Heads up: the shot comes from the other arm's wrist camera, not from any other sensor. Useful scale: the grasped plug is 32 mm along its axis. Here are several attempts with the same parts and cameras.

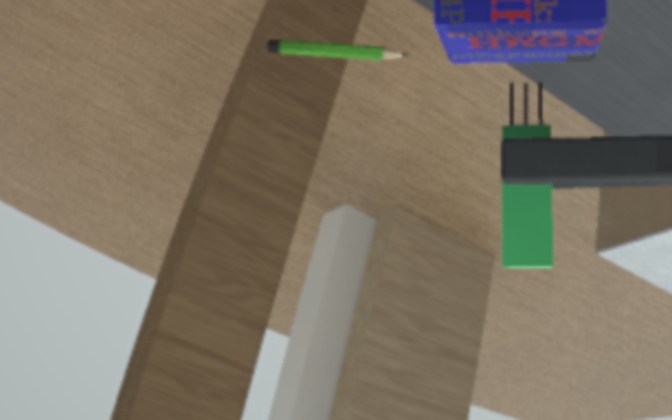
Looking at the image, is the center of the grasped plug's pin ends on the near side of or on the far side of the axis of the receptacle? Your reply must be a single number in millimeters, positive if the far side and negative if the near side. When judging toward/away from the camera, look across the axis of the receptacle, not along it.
0
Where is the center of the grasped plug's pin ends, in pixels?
(525, 82)
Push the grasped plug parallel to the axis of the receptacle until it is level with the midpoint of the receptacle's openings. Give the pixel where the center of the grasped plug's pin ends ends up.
(524, 38)

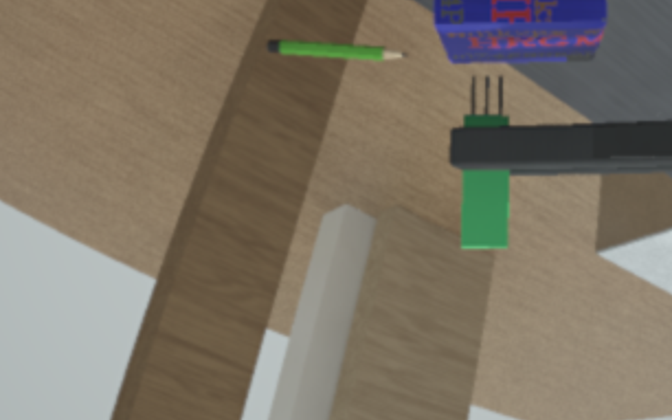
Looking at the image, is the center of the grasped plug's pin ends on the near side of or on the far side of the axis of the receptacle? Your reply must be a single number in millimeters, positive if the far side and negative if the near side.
+9
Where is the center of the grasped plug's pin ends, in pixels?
(487, 75)
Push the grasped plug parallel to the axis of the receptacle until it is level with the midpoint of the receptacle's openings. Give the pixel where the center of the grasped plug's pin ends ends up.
(487, 51)

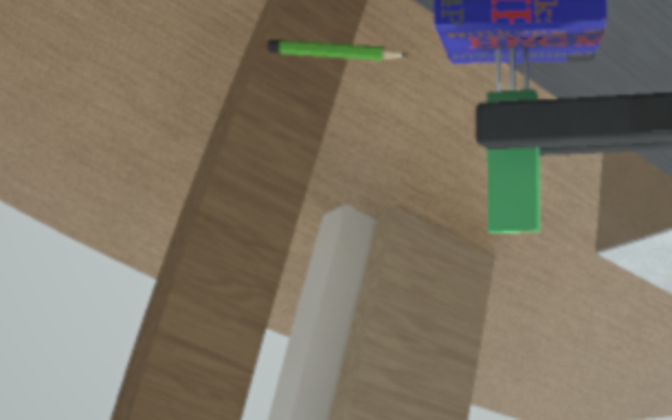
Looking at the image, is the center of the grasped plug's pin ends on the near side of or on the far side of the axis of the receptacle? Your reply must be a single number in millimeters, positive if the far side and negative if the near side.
0
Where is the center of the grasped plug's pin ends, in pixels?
(511, 49)
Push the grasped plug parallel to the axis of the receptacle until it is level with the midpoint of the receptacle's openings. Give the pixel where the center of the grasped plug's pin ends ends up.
(511, 38)

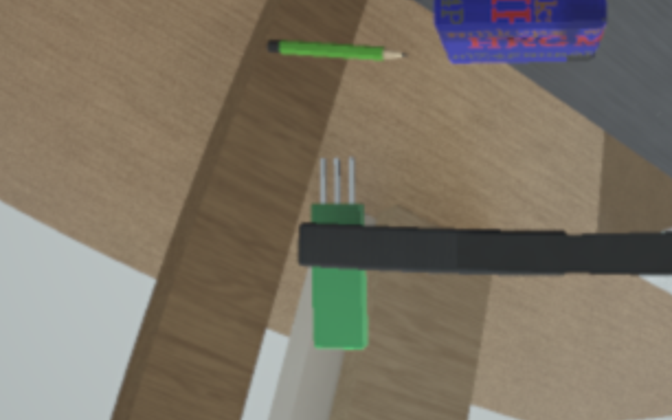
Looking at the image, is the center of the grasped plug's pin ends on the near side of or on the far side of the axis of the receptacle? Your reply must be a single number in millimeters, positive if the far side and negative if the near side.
-2
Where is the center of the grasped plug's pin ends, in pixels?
(337, 157)
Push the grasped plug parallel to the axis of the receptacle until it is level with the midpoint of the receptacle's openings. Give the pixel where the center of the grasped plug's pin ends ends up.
(341, 33)

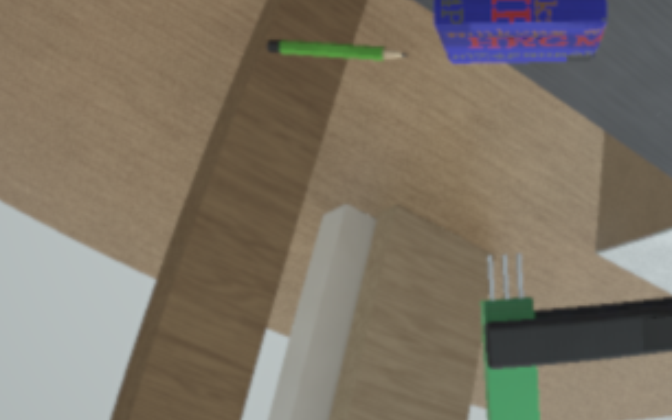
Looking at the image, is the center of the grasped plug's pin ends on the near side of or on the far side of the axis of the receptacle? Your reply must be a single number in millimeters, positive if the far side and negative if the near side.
0
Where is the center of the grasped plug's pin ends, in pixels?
(503, 254)
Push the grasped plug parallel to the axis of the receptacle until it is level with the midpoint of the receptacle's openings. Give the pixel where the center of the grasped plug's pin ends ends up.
(502, 38)

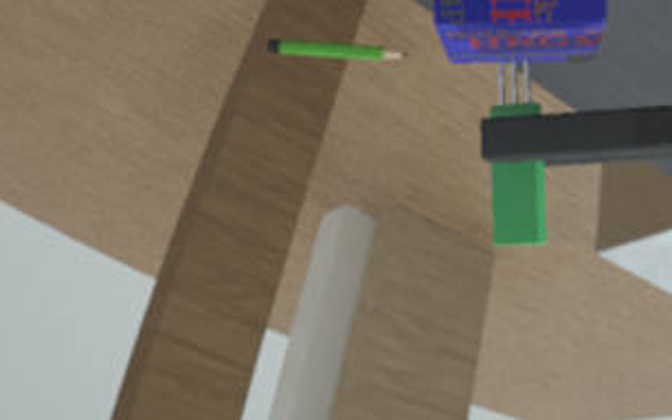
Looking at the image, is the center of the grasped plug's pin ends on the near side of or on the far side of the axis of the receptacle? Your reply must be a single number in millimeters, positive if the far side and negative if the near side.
+1
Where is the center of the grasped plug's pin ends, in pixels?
(513, 62)
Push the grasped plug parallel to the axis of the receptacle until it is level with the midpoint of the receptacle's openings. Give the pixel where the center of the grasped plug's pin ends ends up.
(513, 40)

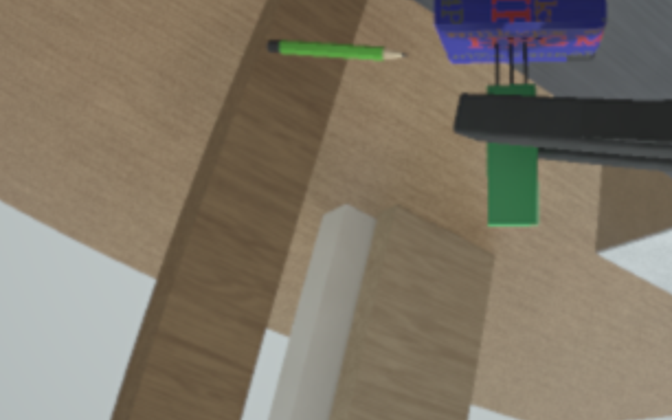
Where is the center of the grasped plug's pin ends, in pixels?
(511, 43)
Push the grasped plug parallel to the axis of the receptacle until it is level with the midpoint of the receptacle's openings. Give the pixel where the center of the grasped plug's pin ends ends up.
(510, 38)

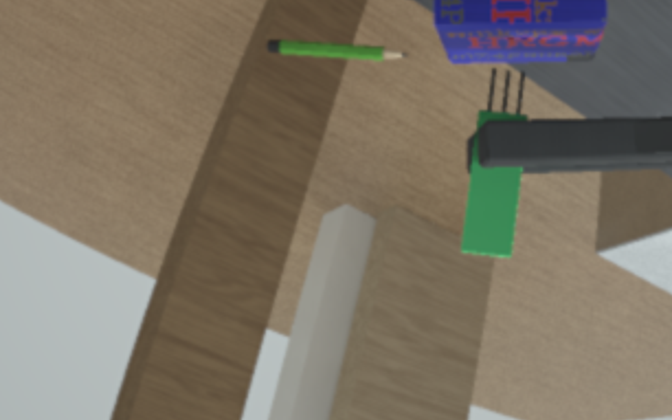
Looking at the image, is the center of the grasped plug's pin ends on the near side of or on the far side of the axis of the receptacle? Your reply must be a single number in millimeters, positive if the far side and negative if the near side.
-1
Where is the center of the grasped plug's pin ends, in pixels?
(508, 70)
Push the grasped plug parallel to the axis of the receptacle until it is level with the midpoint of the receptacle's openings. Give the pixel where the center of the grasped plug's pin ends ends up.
(508, 37)
